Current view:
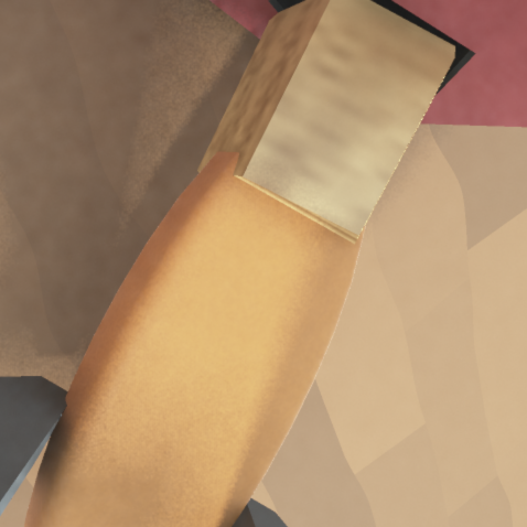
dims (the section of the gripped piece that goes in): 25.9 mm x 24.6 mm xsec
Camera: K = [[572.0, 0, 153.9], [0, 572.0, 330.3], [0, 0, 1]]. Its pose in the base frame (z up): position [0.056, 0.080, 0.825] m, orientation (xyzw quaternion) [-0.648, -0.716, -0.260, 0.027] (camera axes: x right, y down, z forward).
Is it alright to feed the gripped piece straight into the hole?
No. Roll the gripped piece 7° clockwise, as seen from its back end. Then slide it straight in.
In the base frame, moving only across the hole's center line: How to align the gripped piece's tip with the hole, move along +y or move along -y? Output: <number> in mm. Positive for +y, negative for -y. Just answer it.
0
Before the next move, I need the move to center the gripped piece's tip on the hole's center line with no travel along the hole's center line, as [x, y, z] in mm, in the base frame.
[0.0, 0.0, 0.2]
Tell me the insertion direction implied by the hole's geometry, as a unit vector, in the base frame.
[-0.95, 0.31, 0.00]
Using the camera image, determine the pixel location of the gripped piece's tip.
(366, 44)
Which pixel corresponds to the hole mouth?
(367, 43)
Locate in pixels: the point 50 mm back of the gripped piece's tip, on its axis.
(198, 372)
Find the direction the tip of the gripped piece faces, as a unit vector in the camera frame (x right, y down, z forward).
[0.44, -0.89, -0.16]
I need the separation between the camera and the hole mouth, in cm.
9.0 cm
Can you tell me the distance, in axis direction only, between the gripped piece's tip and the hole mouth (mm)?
0 mm
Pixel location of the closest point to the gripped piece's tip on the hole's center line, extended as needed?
(366, 44)
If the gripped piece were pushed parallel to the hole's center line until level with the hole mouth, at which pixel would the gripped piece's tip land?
(366, 43)
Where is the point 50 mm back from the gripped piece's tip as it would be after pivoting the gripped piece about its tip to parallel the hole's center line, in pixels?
(198, 372)
